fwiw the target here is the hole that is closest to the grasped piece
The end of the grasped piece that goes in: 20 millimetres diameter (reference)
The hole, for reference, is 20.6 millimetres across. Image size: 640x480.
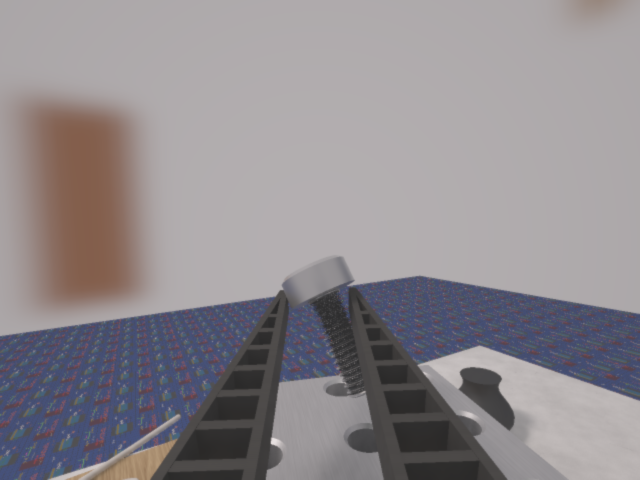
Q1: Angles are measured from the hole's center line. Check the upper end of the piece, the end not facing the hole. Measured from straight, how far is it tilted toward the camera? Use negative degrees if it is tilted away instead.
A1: -14°
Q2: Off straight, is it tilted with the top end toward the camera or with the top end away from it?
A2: Top away
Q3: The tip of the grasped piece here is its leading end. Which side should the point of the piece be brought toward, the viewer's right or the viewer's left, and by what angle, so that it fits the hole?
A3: The viewer's left, 24°
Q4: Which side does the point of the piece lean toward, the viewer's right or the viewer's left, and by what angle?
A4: The viewer's right, 24°
